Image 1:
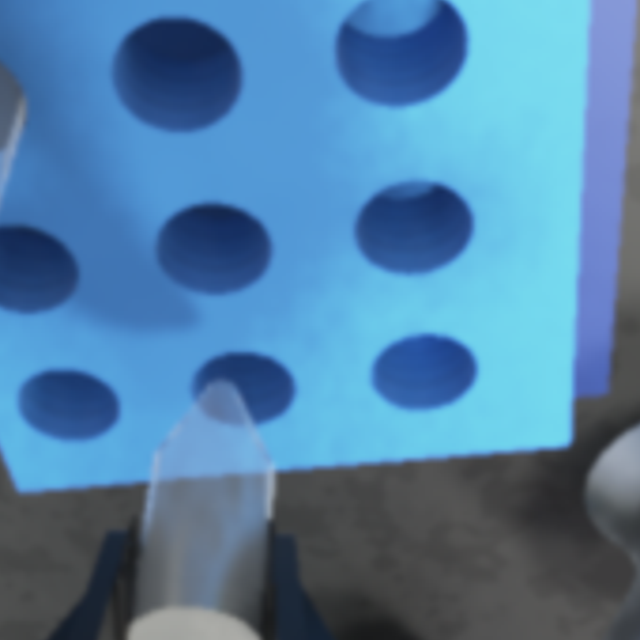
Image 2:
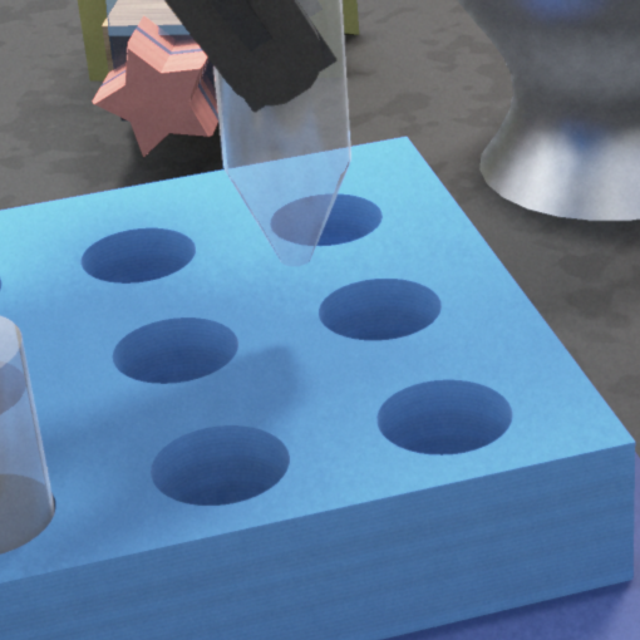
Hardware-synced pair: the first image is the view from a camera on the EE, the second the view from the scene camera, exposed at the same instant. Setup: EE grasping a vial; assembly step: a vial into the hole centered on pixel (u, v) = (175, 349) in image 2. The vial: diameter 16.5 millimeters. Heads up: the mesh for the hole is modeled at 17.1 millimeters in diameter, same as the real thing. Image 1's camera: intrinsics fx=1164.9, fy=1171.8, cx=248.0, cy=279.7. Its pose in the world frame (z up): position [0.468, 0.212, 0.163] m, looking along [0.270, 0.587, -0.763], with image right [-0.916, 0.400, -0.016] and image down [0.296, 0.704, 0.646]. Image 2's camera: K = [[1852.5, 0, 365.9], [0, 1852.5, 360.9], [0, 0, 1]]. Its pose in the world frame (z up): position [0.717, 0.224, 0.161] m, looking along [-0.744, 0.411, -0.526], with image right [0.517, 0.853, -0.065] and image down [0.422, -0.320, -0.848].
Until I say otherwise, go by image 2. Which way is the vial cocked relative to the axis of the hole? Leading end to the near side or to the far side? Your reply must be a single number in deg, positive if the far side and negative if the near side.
3
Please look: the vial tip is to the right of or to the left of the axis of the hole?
right
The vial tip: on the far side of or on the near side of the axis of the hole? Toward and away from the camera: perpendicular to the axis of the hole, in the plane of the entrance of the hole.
far side
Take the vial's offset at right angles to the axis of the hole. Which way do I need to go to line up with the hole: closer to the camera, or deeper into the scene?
Closer to the camera.
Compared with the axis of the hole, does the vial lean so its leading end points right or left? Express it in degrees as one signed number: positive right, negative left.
-1
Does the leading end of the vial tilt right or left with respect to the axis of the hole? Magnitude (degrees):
left, 1°
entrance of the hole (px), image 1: [214, 250]
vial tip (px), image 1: [222, 390]
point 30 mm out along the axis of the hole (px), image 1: [204, 401]
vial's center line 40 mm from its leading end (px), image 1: [196, 630]
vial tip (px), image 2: [295, 258]
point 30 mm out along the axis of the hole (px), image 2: [147, 147]
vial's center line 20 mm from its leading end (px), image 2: [284, 124]
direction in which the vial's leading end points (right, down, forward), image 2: [0.05, 0.83, 0.56]
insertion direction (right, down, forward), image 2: [0.06, 0.85, 0.53]
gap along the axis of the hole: 10.9 mm
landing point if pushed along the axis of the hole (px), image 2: [302, 329]
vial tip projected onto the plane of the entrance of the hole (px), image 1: [224, 338]
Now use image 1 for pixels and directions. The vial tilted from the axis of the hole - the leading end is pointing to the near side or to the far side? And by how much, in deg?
near side, 1°
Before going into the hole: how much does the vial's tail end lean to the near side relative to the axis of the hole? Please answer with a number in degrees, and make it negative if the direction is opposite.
-1
